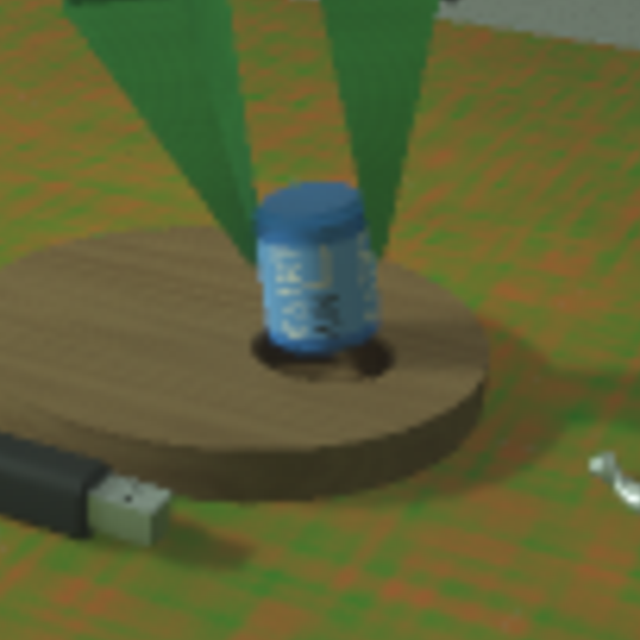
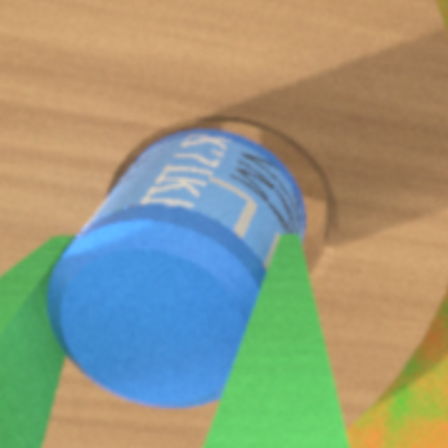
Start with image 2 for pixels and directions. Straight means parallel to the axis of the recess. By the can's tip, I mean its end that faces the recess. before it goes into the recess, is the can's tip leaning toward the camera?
yes
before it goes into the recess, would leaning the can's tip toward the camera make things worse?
yes
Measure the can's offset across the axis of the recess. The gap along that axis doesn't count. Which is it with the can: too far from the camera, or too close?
Too close to the camera, 3.2 mm.
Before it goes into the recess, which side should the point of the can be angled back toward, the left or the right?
It should be angled back toward the left.
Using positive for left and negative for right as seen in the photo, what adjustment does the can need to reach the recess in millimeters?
-0.7 mm
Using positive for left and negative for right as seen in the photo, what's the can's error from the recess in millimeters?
+0.7 mm
